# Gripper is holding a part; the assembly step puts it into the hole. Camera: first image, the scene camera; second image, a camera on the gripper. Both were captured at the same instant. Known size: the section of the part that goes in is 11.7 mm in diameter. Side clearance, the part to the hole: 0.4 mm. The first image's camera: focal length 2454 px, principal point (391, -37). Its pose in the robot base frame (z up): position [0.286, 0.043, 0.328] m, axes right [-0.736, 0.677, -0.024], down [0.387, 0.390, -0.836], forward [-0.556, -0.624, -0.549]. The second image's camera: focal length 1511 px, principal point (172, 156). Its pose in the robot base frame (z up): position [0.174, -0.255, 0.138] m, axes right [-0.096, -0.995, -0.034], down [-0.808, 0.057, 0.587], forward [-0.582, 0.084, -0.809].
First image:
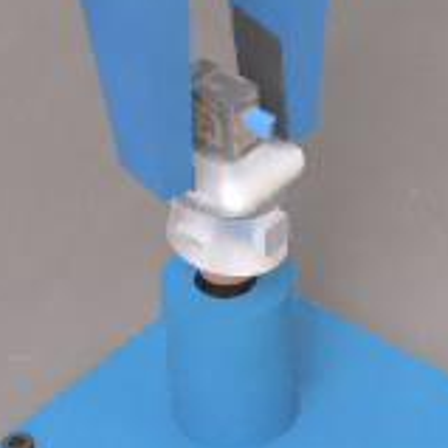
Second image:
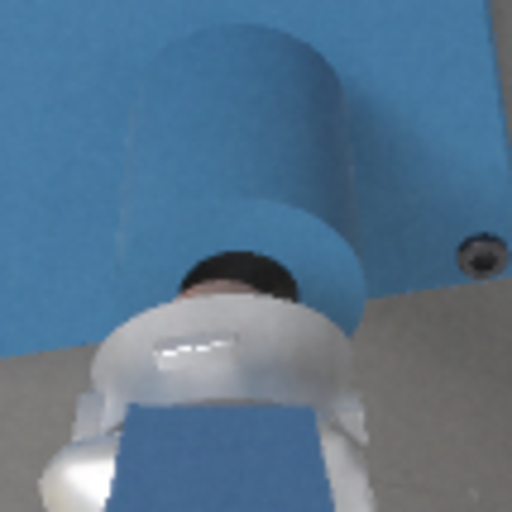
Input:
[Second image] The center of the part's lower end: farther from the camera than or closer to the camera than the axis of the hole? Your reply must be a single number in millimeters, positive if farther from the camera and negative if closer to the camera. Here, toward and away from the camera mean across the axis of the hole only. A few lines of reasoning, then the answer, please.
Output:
The second image: tip at (223, 322), hole at (238, 297)
The first image: tip at (228, 265), hole at (226, 277)
Let g be the gap along the axis, d the offset away from the second image's camera, and s the offset to the right in the second image
s ≈ -1.5 mm
In the second image it looks 2.5 mm out along the axis: 0.66 g + 0.75 d + 0.01 s = 2.5
In the first image it looks 0.6 mm across the axis (right is positive): 0.85 d - 0.53 s = 0.6
Solving: g = 4.1 mm, d = -0.2 mm
Final answer: -0.2
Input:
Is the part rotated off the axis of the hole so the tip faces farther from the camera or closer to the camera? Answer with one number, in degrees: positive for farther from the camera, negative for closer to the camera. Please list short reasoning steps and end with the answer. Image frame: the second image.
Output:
Tip at (223, 322)
10 mm back along its center line: (220, 393)
If it were straight, that would be at (222, 393)
The difference has a component of 0.4 px closer to the camera
At about 7.53 px/mm, that's 0.4 / 7.53 = 0.1 mm
Its rear end leans asin(0.1 / 10) = 1° that way, so its tip points farther from the camera
Final answer: 1
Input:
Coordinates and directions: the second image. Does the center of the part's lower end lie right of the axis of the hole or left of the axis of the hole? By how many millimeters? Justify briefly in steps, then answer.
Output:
Tip at (223, 322), hole at (238, 297)
Gap along the axis ≈ 4.1 mm
Pushed straight in, it lands at (223, 295)
Its miss has a component of 15.0 px left
Scale that way ≈ 9.81 px/mm
Offset = 15.0 / 9.81 = 1.5 mm
Final answer: Left, 1.5 mm
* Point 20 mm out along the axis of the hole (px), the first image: (219, 195)
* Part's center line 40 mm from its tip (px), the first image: (217, 97)
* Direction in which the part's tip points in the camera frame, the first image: [0.02, 0.82, 0.57]
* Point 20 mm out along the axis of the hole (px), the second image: (239, 441)
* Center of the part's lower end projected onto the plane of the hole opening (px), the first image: (230, 281)
